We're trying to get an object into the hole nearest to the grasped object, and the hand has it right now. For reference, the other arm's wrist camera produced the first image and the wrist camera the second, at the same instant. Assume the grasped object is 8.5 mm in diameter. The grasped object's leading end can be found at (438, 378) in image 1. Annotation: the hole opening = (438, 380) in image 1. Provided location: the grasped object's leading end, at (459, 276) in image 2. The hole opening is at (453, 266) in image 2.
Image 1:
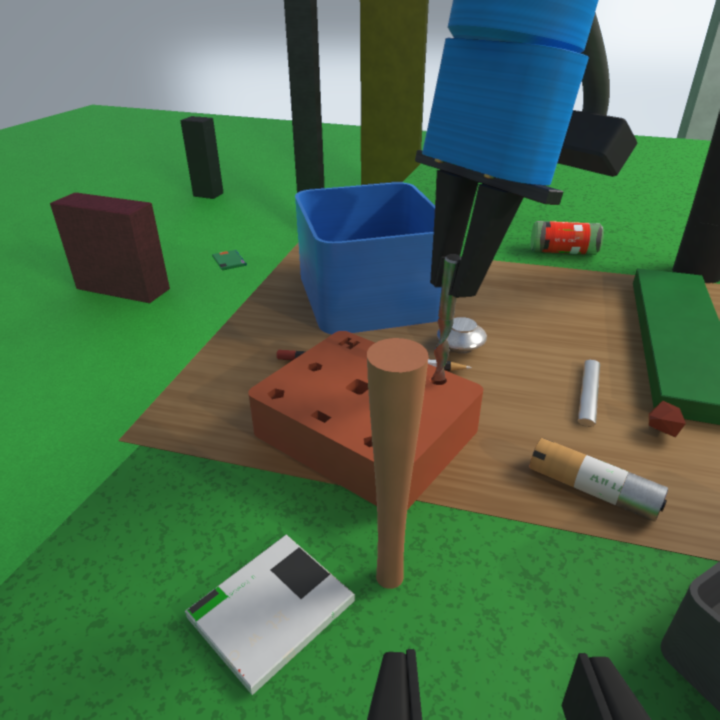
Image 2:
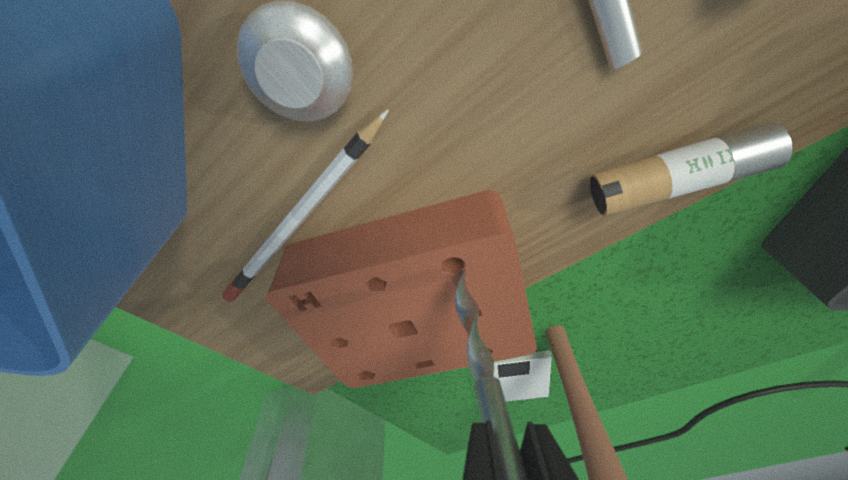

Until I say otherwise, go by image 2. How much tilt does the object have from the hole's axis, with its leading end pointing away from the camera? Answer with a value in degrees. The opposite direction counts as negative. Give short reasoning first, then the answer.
Leading end at (459, 276)
50 mm back along its center line: (491, 400)
If it were straight, that would be at (476, 398)
The difference has a component of 4.7 px farther from the camera
At about 1.55 px/mm, that's 4.7 / 1.55 = 3.0 mm
Its rear end leans asin(3.0 / 50) = 3° that way, so its leading end points closer to the camera
Final answer: -3
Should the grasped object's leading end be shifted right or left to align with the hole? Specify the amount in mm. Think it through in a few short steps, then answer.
Leading end at (459, 276), hole at (453, 266)
Gap along the axis ≈ 3.3 mm
Pushed straight in, it lands at (458, 270)
Its miss has a component of 4.6 px right
Scale that way ≈ 2.47 px/mm
Offset = 4.6 / 2.47 = 1.9 mm
Final answer: 1.9 mm left
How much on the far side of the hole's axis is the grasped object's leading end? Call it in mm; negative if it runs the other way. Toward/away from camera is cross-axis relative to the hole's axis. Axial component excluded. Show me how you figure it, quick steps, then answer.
Image 2: leading end at (459, 276), hole at (453, 266)
Image 1: leading end at (438, 378), hole at (438, 380)
Let g be the gap along the axis, d the offset away from image 2's camera, and s the offset to the right in image 2
s ≈ 1.9 mm
In image 2 it looks 4.3 mm out along the axis: 0.71 g + 0.71 d - 0.01 s = 4.3
In image 1 it looks 0.7 mm out along the axis: 0.81 g - 0.47 d - 0.35 s = 0.7
Solving: g = 3.3 mm, d = 2.8 mm
Final answer: 2.8
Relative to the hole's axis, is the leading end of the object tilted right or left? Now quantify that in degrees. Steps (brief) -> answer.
Leading end at (459, 276)
50 mm back along its center line: (491, 400)
If it were straight, that would be at (476, 398)
The difference has a component of 14.5 px right
At about 3.35 px/mm, that's 14.5 / 3.35 = 4.3 mm
Its rear end leans asin(4.3 / 50) = 5° that way, so its leading end points left
Final answer: 5 degrees left
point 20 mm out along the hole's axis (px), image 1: (440, 351)
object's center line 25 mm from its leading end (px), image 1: (442, 344)
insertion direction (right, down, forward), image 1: [0.01, 0.83, 0.56]
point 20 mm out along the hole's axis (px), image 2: (458, 305)
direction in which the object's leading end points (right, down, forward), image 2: [-0.12, -0.68, 0.72]
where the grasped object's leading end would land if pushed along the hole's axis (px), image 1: (437, 383)
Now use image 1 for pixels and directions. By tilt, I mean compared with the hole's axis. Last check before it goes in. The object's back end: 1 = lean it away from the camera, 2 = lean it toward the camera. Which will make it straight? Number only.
1
